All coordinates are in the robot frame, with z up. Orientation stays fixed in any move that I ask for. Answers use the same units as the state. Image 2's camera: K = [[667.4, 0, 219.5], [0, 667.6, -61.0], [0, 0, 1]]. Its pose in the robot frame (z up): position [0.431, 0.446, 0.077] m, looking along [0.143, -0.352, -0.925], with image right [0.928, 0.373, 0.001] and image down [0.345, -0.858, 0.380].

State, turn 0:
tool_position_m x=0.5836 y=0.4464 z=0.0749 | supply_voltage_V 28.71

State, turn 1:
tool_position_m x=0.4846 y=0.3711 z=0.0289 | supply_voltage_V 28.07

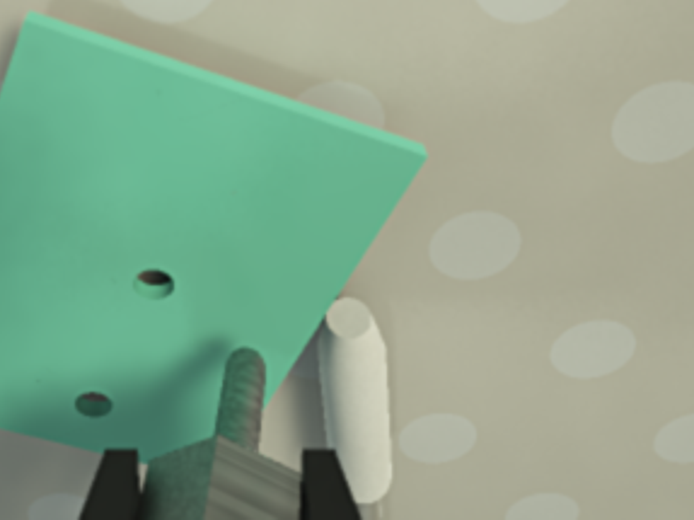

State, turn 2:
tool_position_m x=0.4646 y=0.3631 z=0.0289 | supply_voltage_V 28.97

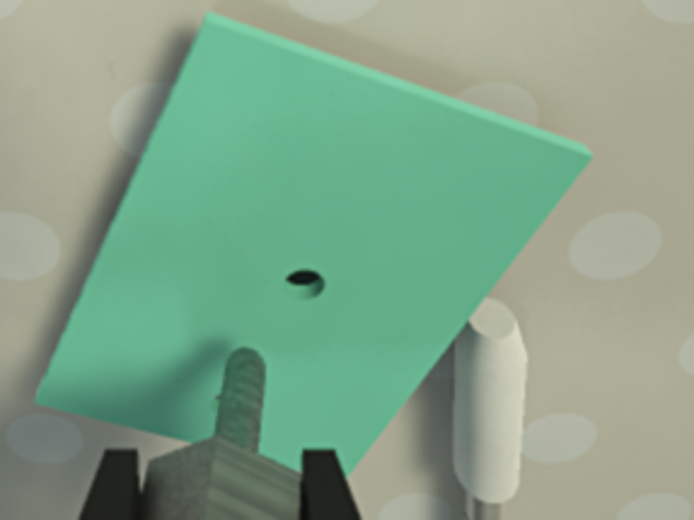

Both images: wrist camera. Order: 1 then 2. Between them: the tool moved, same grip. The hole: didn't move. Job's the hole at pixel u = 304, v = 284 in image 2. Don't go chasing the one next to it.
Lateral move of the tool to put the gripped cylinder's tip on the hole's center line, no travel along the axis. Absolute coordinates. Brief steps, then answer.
Now at x=0.4646 y=0.3631 z=0.0289
Move by x=0.0045 y=0.0105 z=0.0000
x: 0.4646 + 0.0045 = 0.4691
y: 0.3631 + 0.0105 = 0.3736
z: 0.0289 + 0.0000 = 0.0289
So: x=0.4691 y=0.3736 z=0.0289

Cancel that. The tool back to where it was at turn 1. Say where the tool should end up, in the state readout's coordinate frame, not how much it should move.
x=0.4846 y=0.3711 z=0.0289

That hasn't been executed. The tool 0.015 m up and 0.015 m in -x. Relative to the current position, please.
x=-0.0150 y=0.0000 z=0.0150
